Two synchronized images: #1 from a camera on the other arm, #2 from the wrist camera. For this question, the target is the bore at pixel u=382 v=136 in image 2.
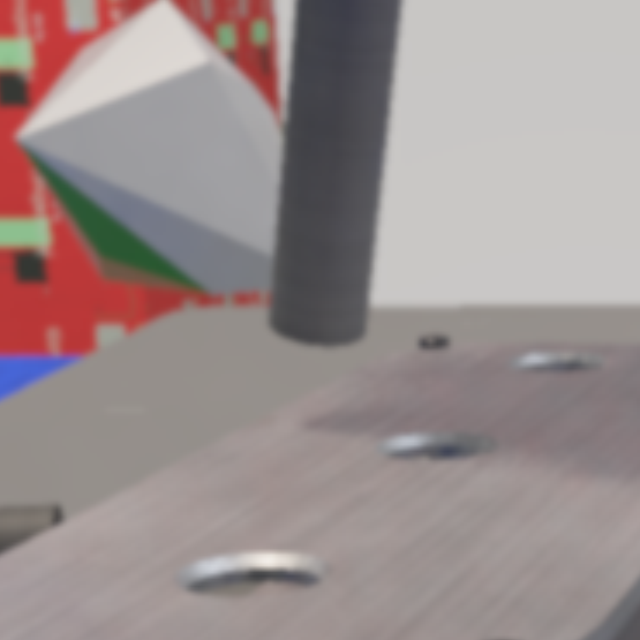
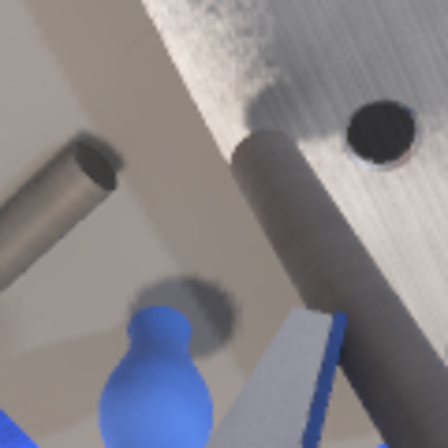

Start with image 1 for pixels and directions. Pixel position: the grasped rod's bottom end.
[317, 326]
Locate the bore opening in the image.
[438, 446]
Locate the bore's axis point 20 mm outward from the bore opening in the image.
[431, 286]
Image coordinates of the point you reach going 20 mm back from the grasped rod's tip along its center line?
[331, 180]
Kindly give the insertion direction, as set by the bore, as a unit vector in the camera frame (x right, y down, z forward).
[0.02, 0.95, 0.30]
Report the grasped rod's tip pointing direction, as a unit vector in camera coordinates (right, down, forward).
[-0.15, 0.85, 0.50]
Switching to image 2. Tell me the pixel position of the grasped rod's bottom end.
[263, 159]
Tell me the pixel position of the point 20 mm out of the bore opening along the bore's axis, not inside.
[397, 189]
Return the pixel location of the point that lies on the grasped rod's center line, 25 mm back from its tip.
[312, 238]
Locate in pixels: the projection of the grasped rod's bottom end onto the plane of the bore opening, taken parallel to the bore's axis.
[261, 126]
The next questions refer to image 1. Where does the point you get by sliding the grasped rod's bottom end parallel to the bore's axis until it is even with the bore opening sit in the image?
[323, 421]
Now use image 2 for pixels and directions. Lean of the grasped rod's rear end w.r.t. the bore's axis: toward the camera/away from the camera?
Away
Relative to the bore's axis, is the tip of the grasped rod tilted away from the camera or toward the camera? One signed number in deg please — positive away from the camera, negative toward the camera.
-7
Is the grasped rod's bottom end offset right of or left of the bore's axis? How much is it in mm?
Left, 22.3 mm
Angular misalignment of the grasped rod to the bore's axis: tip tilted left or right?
Left
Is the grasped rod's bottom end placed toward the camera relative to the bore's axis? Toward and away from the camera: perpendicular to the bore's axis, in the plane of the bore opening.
Yes
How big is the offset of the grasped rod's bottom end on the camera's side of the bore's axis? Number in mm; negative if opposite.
6.7
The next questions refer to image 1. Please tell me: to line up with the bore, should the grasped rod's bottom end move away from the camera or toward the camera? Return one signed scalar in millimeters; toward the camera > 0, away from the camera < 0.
18.1
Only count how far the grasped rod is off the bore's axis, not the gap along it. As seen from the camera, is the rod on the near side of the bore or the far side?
far
